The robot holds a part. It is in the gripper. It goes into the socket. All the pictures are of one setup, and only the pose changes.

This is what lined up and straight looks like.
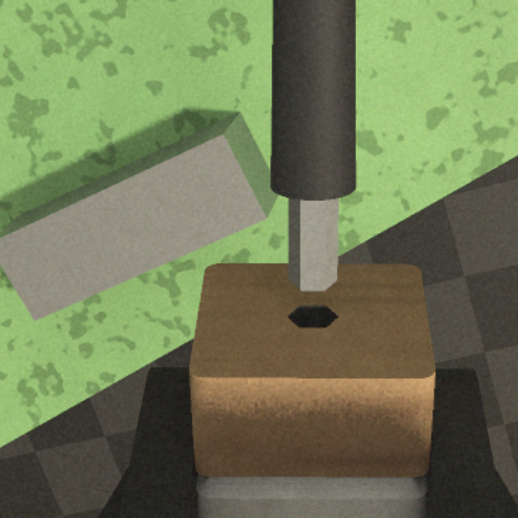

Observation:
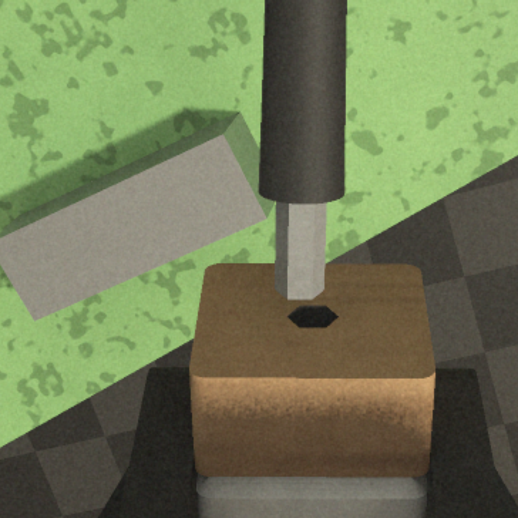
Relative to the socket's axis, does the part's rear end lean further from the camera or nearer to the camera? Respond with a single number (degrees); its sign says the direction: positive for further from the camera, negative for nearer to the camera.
+5

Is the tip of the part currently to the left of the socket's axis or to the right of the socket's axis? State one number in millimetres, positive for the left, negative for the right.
+1.0

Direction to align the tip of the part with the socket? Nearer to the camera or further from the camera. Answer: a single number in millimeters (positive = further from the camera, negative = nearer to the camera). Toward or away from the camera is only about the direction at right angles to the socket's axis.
+1.2

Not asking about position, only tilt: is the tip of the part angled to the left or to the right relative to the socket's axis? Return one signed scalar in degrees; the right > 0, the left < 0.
-1

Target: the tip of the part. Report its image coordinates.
[299, 290]

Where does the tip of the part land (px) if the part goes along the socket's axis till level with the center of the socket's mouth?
[299, 325]
